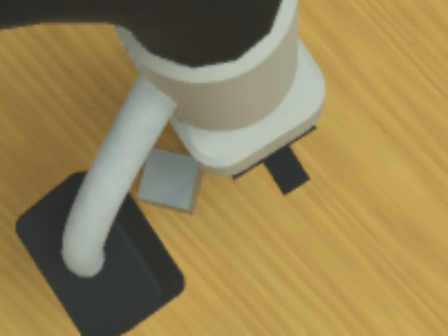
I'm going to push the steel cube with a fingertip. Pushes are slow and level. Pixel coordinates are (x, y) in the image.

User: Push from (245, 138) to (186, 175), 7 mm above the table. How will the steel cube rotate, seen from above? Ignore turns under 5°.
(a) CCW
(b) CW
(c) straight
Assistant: c
